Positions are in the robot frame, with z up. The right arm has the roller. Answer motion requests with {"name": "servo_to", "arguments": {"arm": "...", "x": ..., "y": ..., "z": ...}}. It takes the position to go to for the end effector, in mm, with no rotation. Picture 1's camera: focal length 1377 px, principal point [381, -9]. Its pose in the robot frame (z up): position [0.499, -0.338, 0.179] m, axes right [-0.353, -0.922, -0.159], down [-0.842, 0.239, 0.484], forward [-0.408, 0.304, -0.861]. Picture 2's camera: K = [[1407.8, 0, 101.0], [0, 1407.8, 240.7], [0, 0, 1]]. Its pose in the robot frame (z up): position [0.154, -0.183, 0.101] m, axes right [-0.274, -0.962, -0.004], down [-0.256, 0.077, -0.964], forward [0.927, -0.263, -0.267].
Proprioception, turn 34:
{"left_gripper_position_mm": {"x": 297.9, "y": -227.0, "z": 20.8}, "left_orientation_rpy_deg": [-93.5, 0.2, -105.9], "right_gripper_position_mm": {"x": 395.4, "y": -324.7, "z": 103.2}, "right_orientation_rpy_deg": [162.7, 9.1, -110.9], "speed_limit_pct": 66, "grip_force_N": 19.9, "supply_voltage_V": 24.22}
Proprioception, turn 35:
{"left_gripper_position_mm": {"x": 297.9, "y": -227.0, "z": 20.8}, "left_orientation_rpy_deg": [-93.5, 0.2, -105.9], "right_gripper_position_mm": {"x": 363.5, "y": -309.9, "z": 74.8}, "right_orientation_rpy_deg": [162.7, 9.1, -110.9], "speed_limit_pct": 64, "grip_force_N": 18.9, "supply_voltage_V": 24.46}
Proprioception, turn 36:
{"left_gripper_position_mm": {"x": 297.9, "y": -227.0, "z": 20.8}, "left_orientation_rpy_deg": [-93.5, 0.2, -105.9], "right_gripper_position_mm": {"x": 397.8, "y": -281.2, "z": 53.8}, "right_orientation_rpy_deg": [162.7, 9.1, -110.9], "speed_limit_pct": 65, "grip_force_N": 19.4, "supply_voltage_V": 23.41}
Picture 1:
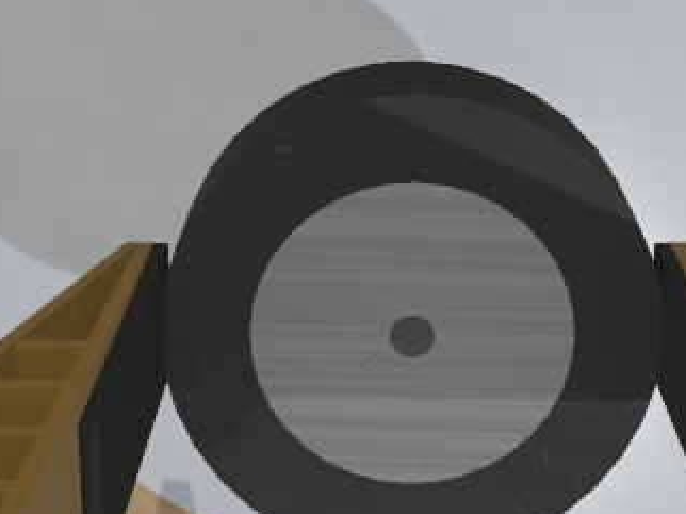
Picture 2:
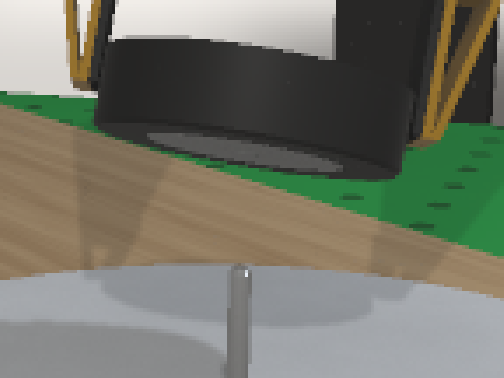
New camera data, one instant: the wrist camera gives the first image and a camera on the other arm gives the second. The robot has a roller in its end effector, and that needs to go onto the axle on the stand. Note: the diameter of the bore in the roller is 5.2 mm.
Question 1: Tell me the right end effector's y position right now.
-281.2 mm
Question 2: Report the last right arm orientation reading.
[162.7, 9.1, -110.9]
